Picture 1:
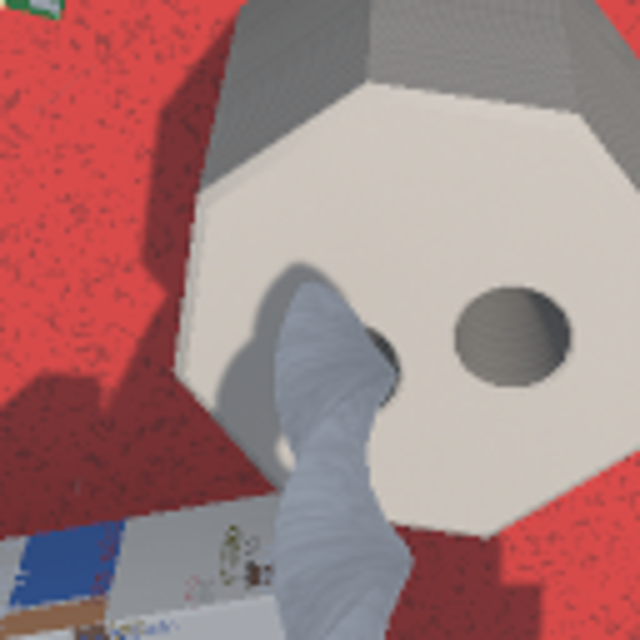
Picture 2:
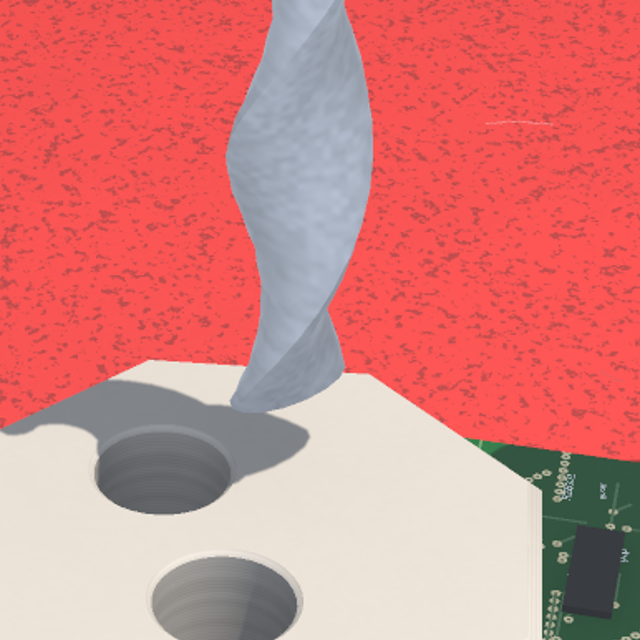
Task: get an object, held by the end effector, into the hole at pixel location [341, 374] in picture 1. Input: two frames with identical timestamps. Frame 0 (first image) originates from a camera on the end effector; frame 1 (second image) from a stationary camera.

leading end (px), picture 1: (334, 326)
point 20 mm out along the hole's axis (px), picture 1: (334, 486)
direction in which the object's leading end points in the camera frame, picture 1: [-0.03, -0.40, 0.91]
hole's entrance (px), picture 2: (162, 468)
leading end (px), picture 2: (287, 383)
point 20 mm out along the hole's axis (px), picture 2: (166, 268)
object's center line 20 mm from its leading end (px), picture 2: (297, 181)
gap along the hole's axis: 8.2 mm
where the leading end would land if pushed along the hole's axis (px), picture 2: (283, 462)
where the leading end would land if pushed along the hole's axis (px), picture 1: (337, 285)
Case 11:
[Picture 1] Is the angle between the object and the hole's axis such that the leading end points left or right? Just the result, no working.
left
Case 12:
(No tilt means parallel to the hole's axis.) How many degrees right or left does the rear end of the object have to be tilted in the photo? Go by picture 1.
3° left.
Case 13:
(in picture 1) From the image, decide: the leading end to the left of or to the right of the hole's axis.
left
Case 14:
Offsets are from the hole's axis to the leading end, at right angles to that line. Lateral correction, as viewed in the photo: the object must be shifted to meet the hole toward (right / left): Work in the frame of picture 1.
Right
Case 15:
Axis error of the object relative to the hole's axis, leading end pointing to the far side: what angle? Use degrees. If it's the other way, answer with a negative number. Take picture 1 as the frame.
-1
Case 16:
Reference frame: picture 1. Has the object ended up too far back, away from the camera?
No
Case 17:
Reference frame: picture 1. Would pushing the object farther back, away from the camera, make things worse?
No
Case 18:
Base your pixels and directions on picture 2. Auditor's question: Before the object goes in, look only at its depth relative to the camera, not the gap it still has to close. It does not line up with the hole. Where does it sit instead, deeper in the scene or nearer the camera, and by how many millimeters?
Deeper in the scene, 1.3 mm
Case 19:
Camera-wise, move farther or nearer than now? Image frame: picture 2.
Nearer
